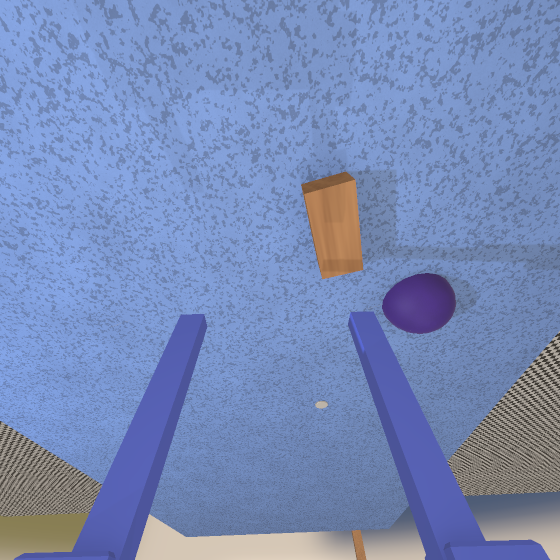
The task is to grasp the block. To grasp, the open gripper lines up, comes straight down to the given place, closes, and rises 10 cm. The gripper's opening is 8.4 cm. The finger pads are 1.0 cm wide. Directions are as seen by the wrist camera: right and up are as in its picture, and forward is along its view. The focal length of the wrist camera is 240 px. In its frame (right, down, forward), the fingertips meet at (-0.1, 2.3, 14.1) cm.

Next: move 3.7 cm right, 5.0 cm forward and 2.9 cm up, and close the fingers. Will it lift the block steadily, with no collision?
No
